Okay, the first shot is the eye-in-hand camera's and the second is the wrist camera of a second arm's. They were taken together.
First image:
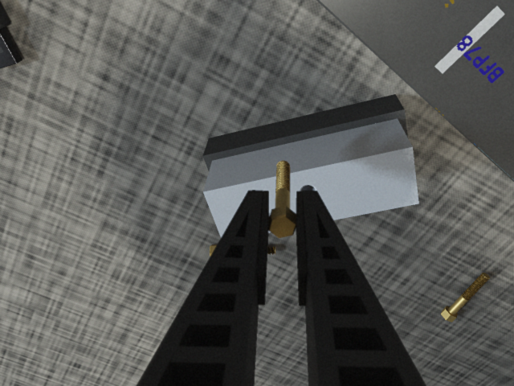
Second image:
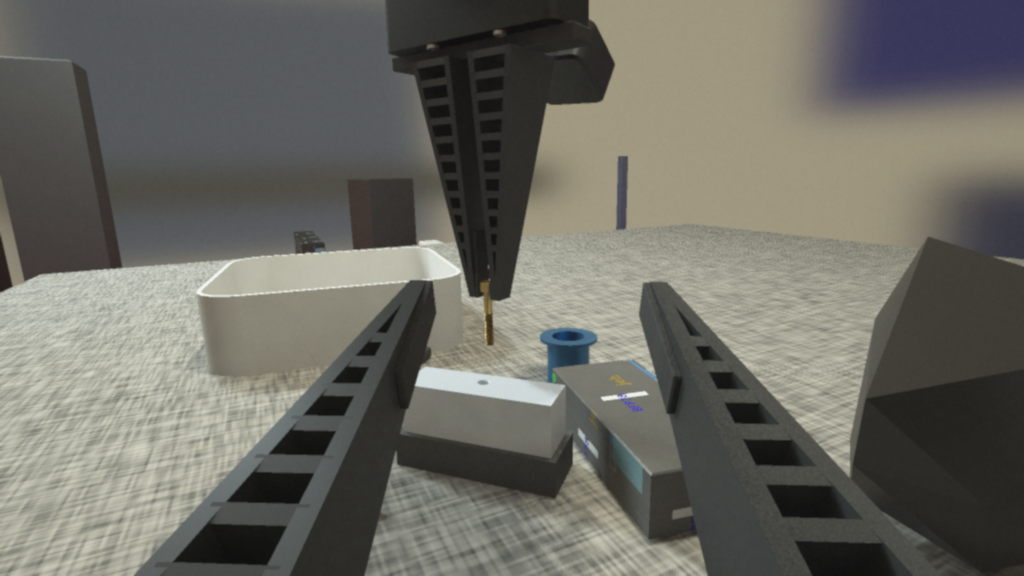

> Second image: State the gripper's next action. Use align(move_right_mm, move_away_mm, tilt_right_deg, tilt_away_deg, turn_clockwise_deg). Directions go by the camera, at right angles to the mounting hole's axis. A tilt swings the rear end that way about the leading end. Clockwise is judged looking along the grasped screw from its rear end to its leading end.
align(-3.2, -17.1, 1, 0, 0)
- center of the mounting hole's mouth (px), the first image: (308, 192)
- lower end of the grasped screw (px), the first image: (283, 166)
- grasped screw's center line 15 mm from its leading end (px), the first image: (282, 194)
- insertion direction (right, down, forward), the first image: [0.04, -0.53, 0.85]
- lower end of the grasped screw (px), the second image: (489, 344)
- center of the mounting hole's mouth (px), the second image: (483, 382)
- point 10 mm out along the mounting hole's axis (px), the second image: (483, 360)
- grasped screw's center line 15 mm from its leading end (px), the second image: (488, 313)
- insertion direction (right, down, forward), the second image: [0.02, 0.98, 0.22]
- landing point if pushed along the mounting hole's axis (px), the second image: (490, 367)
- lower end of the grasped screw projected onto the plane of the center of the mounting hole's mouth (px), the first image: (283, 149)

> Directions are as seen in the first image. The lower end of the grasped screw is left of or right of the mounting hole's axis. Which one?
left

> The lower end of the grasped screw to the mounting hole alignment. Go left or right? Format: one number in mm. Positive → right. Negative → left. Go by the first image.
7.2
